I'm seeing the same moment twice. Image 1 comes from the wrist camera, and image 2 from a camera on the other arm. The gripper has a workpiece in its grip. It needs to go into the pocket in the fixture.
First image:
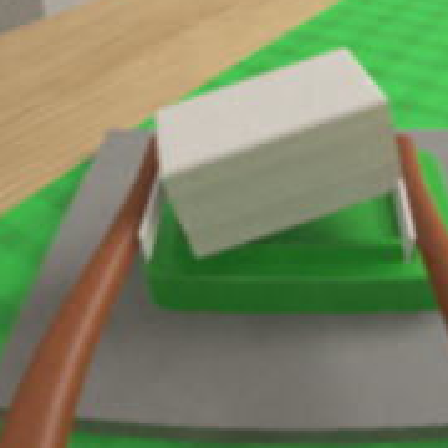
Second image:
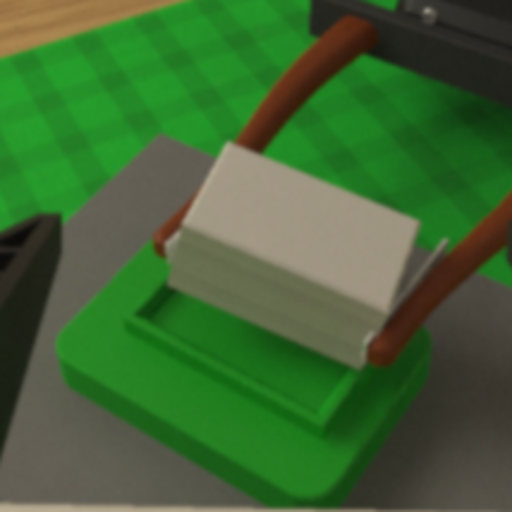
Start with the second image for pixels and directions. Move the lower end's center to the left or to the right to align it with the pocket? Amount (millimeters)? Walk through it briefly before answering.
Lower end at (281, 284), pocket at (262, 317)
Gap along the axis ≈ 7.3 mm
Pushed straight in, it lands at (281, 303)
Its miss has a component of 19.8 px to the right
Scale that way ≈ 3.95 px/mm
Offset = 19.8 / 3.95 = 5.0 mm
Answer: 5.0 mm left
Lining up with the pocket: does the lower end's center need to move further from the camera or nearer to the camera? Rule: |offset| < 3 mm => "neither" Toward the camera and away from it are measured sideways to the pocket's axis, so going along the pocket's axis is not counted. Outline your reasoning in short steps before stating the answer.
The second image: lower end at (281, 284), pocket at (262, 317)
The first image: lower end at (287, 189), pocket at (294, 197)
Let g be the gap along the axis, d the offset away from the second image's camera, and s the offset to the right in the second image
s ≈ 5.0 mm
In the second image it looks 8.0 mm out along the axis: 0.64 g + 0.77 d - 0.01 s = 8.0
In the first image it looks 2.2 mm out along the axis: 0.81 g - 0.49 d - 0.32 s = 2.2
Solving: g = 7.3 mm, d = 4.4 mm
Answer: nearer
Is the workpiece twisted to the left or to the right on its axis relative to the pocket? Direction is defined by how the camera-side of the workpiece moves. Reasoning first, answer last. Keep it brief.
Across its lower end, its midline runs from (192, 245) to (373, 324)
Matched to the pocket, that would run from (203, 231) to (364, 340)
So it's rolled about 14° to the right
Answer: right
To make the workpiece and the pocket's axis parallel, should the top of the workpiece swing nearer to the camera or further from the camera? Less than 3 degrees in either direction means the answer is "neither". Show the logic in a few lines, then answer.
Lower end at (281, 284)
20 mm back along its center line: (299, 235)
If it were straight, that would be at (281, 228)
The difference has a component of 5.0 px nearer to the camera
At about 3.04 px/mm, that's 5.0 / 3.04 = 1.6 mm
Its top leans asin(1.6 / 20) = 5° that way, so its lower end points further from the camera
Answer: further
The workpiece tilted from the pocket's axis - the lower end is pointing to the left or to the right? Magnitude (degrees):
13 degrees left
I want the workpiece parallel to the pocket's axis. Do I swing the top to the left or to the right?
left
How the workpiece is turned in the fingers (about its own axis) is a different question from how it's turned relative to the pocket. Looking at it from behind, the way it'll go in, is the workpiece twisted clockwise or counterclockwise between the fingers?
counterclockwise
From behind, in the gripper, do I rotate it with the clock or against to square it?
with
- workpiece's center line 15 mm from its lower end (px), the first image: (272, 140)
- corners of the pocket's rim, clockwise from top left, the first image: (205, 165), (384, 165), (399, 233), (190, 233)
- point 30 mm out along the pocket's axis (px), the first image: (294, 96)
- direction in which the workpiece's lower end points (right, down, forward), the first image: [0.23, 0.82, 0.52]
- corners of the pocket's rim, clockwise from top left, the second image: (213, 239), (382, 320), (318, 406), (144, 313)
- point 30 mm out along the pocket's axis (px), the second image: (259, 234)
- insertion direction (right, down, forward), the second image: [0.07, 0.74, 0.67]
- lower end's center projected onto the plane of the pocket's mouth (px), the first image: (287, 212)
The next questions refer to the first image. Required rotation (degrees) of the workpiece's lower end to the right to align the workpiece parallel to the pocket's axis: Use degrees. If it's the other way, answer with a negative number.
-13
